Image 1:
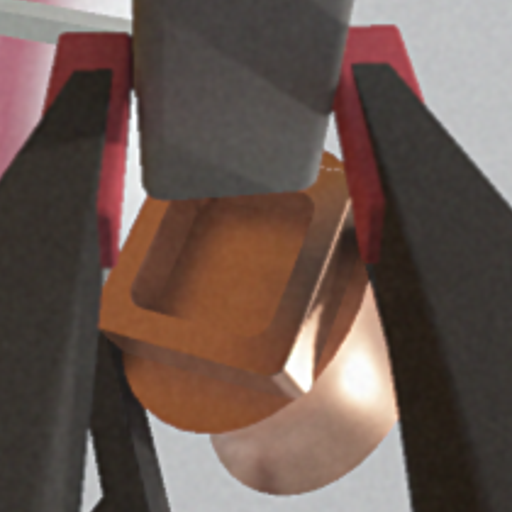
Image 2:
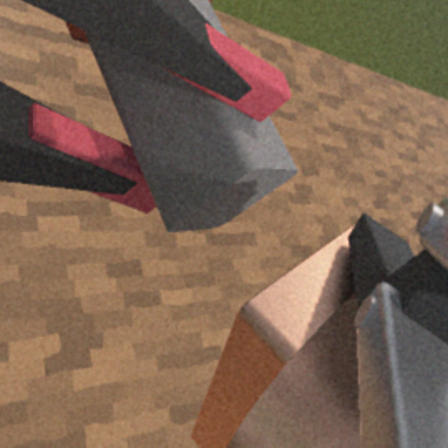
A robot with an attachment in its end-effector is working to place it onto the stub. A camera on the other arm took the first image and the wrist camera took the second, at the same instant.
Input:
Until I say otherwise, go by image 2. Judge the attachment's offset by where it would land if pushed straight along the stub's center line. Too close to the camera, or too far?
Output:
Too close.

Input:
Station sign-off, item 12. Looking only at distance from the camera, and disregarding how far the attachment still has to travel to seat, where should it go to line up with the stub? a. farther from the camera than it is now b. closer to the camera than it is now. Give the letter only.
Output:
a

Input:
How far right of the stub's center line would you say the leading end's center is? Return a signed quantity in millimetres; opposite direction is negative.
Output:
-3

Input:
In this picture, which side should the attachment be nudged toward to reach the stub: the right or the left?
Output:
It should be nudged toward the right.

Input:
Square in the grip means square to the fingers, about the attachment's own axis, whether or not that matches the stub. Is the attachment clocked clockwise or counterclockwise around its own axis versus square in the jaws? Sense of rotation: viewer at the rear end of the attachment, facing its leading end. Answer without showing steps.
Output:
counterclockwise

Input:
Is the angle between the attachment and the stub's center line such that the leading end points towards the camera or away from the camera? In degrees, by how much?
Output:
away, 12 deg

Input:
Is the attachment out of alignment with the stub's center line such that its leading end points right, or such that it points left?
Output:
left

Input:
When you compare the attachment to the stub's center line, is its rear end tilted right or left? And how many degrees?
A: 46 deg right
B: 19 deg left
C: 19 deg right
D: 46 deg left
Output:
C

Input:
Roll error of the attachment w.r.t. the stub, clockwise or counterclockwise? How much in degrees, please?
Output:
counterclockwise, 29 deg
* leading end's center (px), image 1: (221, 250)
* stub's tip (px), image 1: (222, 122)
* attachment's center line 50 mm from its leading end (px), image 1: (303, 354)
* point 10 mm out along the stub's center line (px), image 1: (220, 157)
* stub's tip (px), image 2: (235, 200)
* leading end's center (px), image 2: (278, 324)
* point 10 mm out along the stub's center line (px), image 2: (255, 241)
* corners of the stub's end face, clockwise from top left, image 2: (161, 233), (255, 167), (302, 170), (219, 227)
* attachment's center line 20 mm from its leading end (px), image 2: (353, 402)
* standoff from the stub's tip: 28 mm
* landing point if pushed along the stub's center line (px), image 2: (221, 199)
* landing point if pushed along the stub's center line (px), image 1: (230, 164)
